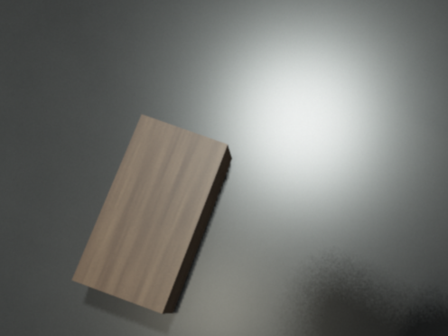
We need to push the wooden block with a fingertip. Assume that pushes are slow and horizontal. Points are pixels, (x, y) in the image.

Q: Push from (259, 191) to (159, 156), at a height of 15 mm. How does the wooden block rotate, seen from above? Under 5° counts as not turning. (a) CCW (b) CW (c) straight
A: a
